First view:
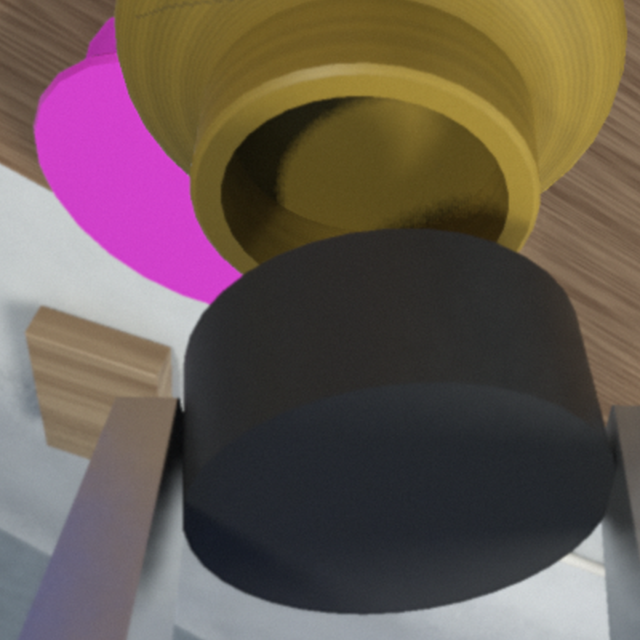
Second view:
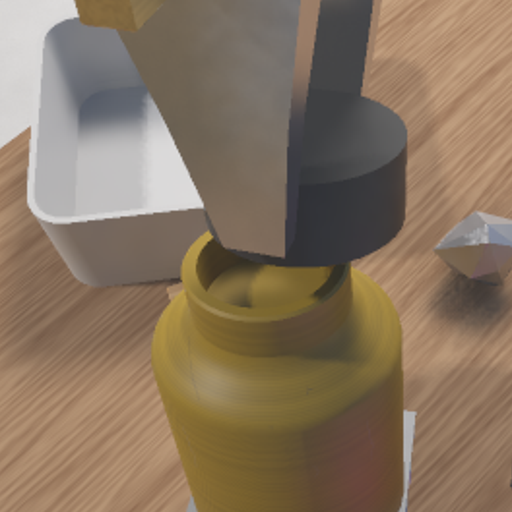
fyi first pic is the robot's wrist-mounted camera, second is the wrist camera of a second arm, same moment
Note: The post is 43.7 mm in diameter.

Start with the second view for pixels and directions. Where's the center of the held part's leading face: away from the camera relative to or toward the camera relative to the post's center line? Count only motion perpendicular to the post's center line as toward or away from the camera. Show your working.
The second view: leading end at (306, 212), post at (265, 261)
The first view: leading end at (384, 364), post at (365, 207)
Let g be the gap along the axis, d the offset away from the second view's camera, and s the offset to the right in the second view
s ≈ 11.8 mm
In the second view it looks 10.4 mm out along the axis: 0.77 g + 0.64 d - 0.02 s = 10.4
In the first view it looks 19.3 mm out along the axis: 0.71 g - 0.31 d + 0.63 s = 19.3
Solving: g = 15.7 mm, d = -2.3 mm
Answer: toward

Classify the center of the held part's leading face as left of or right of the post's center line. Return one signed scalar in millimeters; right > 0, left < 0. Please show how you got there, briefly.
Leading end at (306, 212), post at (265, 261)
Gap along the axis ≈ 15.7 mm
Pushed straight on, it lands at (312, 261)
Its miss has a component of 45.7 px right
Scale that way ≈ 3.89 px/mm
Offset = 45.7 / 3.89 = 11.7 mm
Answer: 11.7

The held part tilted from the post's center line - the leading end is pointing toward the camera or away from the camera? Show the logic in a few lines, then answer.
If it were straight, the held part would be seen about 53° from end-on
It's seen about 59° from end-on
Its tail end leans 59 - 53 = 6° away from the camera, so its leading end points toward the camera
Answer: toward

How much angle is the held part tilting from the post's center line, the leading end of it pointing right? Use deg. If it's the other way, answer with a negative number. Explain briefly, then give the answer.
Leading end at (306, 212)
10 mm back along its center line: (304, 176)
If it were straight, that would be at (303, 178)
The difference has a component of 1.8 px right
At about 4.21 px/mm, that's 1.8 / 4.21 = 0.4 mm
Its tail end leans asin(0.4 / 10) = 2° that way, so its leading end points left
Answer: -2
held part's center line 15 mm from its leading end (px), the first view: (396, 466)
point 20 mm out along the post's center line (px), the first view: (359, 331)
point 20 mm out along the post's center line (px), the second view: (255, 197)
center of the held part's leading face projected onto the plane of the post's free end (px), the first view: (386, 269)
